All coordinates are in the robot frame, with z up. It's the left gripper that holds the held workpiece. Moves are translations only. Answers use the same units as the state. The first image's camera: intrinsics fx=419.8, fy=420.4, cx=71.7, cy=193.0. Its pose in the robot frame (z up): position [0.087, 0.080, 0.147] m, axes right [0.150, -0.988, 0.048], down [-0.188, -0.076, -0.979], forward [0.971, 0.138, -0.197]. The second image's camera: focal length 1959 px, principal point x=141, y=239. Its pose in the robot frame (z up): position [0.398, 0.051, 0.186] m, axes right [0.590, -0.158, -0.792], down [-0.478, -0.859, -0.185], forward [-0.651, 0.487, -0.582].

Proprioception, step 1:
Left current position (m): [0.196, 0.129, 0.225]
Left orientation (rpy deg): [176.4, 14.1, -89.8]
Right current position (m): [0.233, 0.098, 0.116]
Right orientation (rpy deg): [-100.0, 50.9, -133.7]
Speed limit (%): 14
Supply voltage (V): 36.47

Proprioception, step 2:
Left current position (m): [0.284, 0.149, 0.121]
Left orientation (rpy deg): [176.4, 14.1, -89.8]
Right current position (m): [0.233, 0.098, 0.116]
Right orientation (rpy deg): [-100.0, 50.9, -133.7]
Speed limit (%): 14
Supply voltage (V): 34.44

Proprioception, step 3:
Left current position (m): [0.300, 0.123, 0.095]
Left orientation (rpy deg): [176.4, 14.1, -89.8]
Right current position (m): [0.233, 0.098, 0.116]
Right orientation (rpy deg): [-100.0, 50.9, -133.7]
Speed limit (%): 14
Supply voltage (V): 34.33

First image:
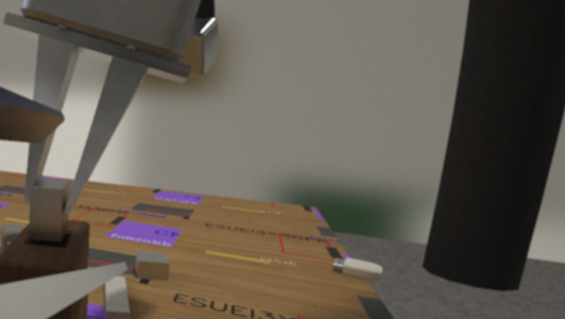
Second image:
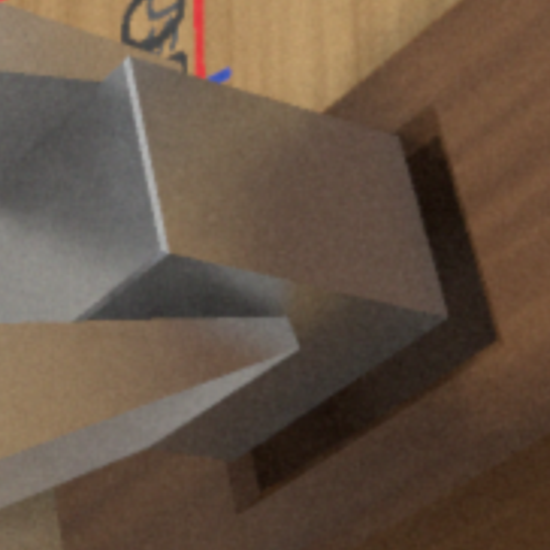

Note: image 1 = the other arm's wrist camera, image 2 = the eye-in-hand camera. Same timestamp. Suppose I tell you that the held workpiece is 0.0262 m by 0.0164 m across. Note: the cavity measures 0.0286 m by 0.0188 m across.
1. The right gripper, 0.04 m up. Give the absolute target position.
[0.233, 0.098, 0.156]
